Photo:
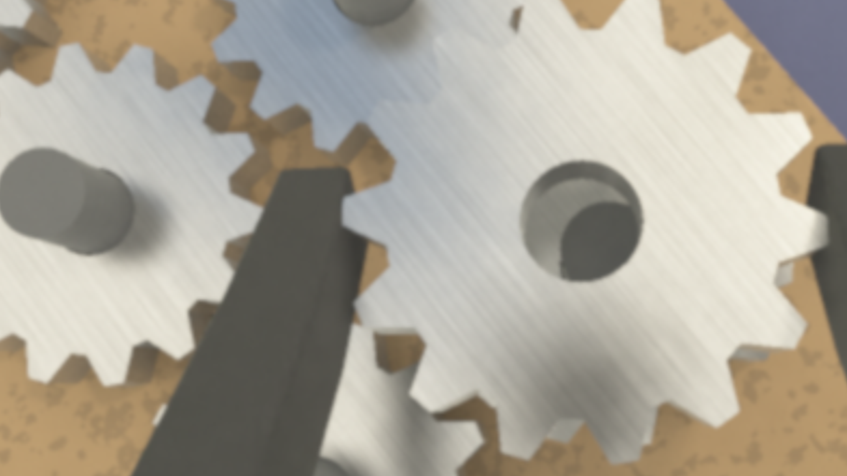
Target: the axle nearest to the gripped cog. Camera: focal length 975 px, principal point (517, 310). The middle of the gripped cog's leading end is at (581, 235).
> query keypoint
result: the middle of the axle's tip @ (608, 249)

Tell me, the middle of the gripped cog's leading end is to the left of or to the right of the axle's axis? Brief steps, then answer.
Lower end at (581, 235), axle at (608, 249)
Gap along the axis ≈ 12.2 mm
Pushed straight on, it lands at (581, 250)
Its miss has a component of 26.8 px to the left
Scale that way ≈ 7.7 px/mm
Offset = 26.8 / 7.7 = 3.5 mm
Answer: left
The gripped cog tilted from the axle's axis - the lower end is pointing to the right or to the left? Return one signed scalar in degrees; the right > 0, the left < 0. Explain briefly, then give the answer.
Lower end at (581, 235)
10 mm back along its center line: (581, 219)
If it were straight, that would be at (580, 220)
The difference has a component of 0.7 px to the right
At about 9.3 px/mm, that's 0.7 / 9.3 = 0.1 mm
Its rear end leans asin(0.1 / 10) = 1° that way, so its lower end points to the left
Answer: -1
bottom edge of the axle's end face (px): (609, 297)
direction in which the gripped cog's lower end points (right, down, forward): [0.06, 0.10, 0.99]
